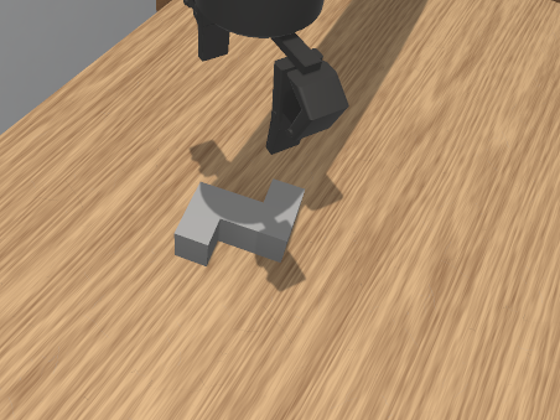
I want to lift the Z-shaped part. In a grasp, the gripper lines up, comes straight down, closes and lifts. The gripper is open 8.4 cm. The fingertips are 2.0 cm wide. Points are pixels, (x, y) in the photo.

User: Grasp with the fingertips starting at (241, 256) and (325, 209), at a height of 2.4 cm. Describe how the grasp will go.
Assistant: It slips out as the fingers close.
